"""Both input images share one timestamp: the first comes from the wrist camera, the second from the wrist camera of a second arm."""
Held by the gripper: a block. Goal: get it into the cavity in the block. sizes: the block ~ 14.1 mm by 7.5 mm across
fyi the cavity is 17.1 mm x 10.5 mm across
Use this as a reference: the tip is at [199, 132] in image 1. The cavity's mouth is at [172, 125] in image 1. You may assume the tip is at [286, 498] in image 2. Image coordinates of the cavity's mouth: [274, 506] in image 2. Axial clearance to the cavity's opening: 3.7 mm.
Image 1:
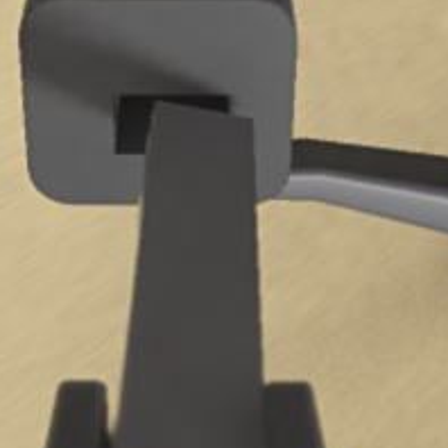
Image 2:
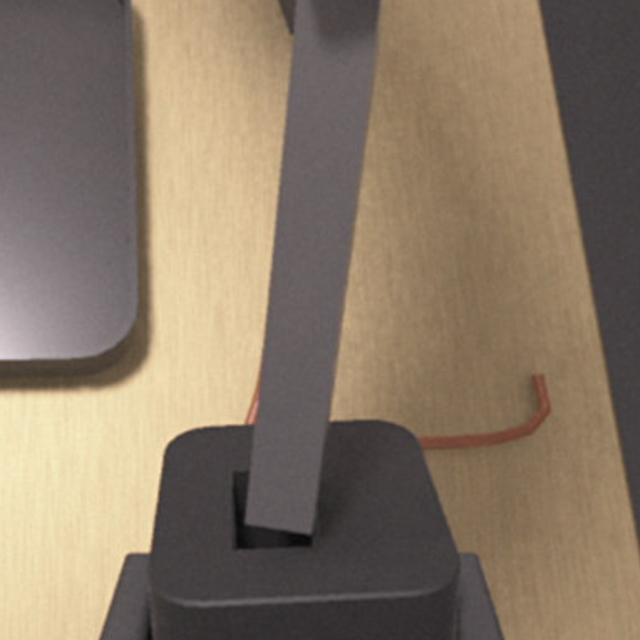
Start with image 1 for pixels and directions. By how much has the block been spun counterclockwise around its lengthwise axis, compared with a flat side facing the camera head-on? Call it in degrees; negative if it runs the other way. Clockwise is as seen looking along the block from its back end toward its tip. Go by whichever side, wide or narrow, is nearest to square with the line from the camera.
-8.7

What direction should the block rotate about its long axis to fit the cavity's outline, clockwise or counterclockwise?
Counterclockwise

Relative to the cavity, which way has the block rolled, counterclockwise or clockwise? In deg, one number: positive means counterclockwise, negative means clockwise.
-10.4

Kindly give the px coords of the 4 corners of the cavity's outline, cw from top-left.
[112, 93], [232, 94], [230, 155], [114, 154]

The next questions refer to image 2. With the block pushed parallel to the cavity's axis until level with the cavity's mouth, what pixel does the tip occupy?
[286, 524]

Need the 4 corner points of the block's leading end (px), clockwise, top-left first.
[264, 464], [323, 473], [311, 535], [245, 525]

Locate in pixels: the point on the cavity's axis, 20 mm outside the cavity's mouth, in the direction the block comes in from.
[271, 361]

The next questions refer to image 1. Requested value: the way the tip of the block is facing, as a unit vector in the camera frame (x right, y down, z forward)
[0.02, -0.40, 0.92]

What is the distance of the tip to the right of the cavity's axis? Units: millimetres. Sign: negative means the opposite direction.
+4

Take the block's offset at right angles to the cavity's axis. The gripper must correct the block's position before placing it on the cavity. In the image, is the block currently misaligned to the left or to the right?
To the right

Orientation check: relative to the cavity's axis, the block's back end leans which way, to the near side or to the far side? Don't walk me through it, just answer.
Near side

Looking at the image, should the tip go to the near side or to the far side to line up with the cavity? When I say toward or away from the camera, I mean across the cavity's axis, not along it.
Far side

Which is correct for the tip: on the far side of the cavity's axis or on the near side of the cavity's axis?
Near side

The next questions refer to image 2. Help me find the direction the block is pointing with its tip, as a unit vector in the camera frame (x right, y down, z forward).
[-0.11, 0.93, 0.36]

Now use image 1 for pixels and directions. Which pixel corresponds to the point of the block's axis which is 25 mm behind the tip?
[195, 225]

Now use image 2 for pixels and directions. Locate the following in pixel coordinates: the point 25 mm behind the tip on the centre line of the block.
[309, 302]

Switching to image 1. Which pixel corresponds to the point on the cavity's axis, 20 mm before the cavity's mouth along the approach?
[170, 209]

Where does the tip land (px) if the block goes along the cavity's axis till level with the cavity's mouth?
[199, 117]

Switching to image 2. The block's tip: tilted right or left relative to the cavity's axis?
Left

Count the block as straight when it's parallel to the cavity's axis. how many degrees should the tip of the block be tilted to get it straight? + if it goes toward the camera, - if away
-1.8°

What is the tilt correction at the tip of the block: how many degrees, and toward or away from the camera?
1.8° away from the camera
